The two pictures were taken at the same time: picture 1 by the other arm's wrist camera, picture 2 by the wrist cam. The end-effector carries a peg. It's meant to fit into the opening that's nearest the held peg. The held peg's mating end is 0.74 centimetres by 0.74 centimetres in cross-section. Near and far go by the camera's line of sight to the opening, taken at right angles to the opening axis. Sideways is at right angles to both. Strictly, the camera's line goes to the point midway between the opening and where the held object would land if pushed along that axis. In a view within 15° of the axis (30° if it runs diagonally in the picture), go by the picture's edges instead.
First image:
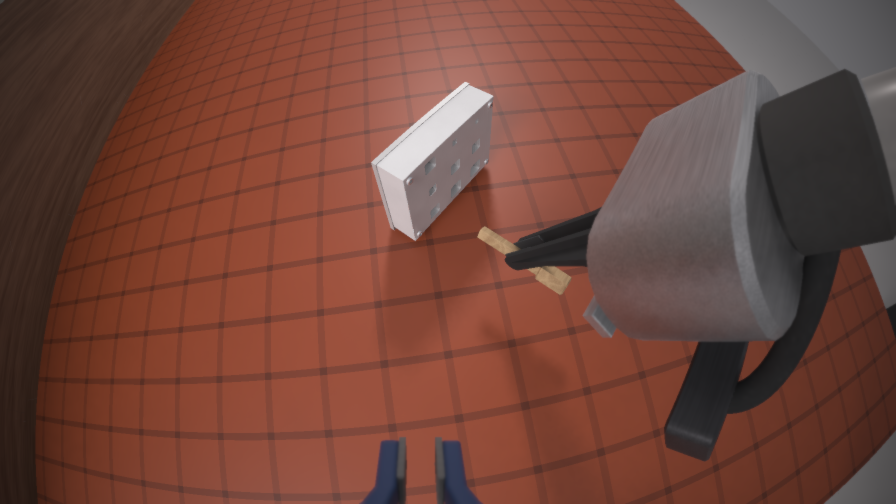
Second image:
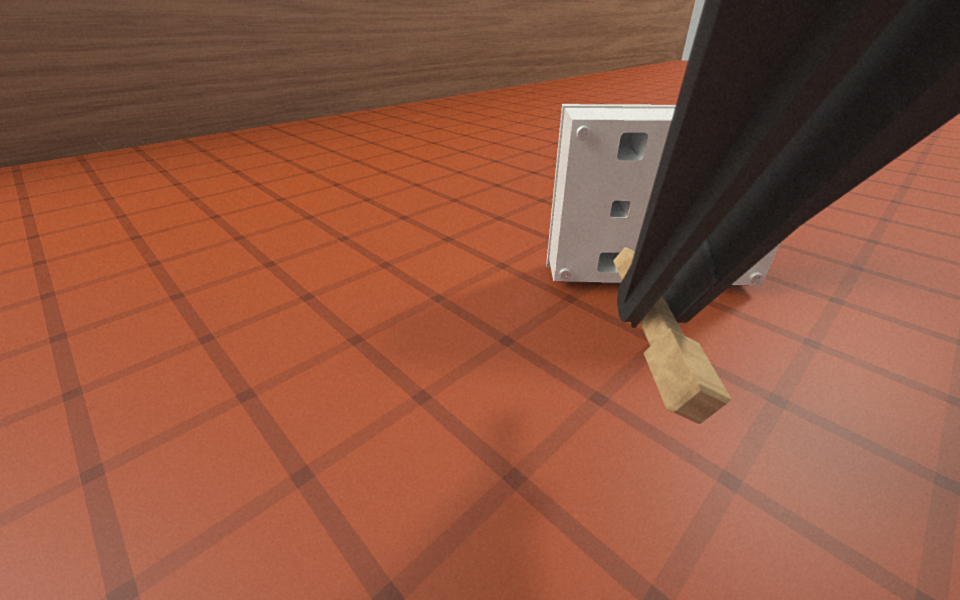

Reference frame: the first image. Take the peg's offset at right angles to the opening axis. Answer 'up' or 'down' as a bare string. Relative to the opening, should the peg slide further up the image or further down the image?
up
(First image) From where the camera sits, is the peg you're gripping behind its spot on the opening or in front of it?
In front
